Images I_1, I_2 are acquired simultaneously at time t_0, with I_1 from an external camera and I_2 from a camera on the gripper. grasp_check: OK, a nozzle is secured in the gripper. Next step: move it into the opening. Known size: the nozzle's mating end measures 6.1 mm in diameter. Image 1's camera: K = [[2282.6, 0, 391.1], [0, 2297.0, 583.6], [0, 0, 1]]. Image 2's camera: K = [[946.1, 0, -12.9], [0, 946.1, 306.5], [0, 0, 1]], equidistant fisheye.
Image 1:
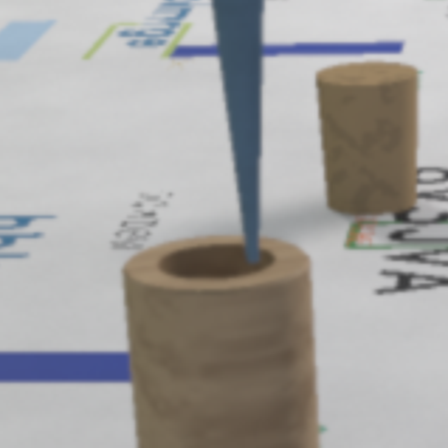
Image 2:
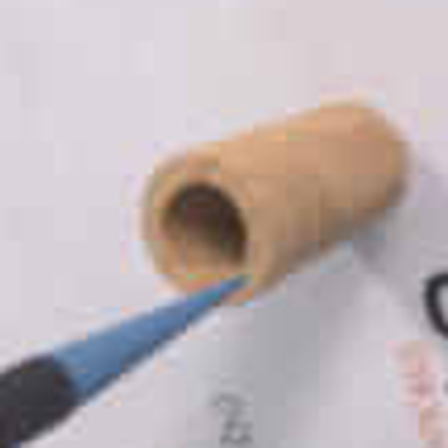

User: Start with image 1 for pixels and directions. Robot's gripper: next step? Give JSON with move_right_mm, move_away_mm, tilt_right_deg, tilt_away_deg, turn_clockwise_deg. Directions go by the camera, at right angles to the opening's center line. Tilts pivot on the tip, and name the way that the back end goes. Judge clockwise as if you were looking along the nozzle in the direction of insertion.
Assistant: {"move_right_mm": -3.7, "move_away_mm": 6.8, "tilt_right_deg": 0, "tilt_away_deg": 0, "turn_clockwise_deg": 0}
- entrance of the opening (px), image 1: [216, 261]
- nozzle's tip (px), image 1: [253, 260]
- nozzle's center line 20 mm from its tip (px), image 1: [240, 54]
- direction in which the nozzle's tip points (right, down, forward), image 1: [0.03, 0.90, 0.43]
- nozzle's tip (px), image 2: [243, 279]
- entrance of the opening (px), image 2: [203, 231]
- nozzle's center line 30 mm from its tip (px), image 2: [68, 377]
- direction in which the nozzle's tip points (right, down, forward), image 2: [0.71, -0.31, 0.63]
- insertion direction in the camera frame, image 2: [0.71, -0.31, 0.63]
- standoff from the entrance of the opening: 2.0 mm
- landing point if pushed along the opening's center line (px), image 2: [252, 274]
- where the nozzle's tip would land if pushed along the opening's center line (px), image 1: [254, 280]
